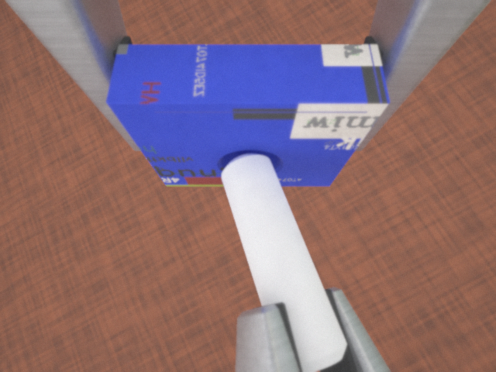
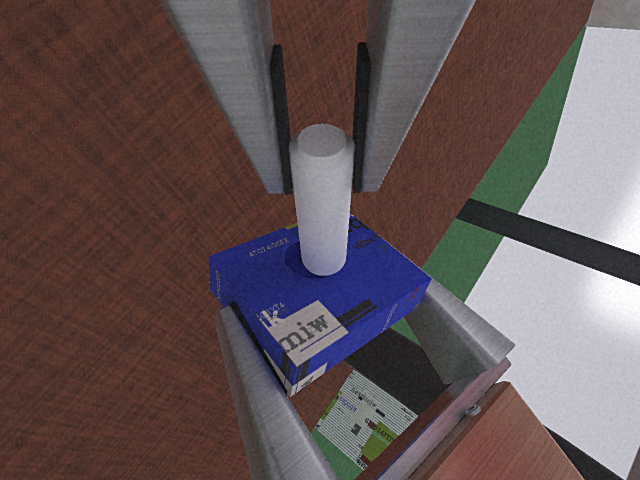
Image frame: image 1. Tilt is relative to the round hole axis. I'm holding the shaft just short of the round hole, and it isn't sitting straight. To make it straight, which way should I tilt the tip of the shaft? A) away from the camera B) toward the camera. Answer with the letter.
B
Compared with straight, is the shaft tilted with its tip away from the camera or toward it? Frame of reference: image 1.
It's tilted with its tip away from the camera.
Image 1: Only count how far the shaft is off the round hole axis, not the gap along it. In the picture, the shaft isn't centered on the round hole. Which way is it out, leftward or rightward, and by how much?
Leftward, 1.8 mm
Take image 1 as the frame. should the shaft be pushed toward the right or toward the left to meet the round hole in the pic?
toward the right
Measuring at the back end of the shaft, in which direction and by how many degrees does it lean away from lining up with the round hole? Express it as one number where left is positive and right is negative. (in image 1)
-18°
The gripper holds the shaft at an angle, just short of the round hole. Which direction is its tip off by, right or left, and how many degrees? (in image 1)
Left, 18 degrees
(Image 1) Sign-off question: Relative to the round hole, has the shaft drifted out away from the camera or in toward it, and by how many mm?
In toward the camera, 4.4 mm
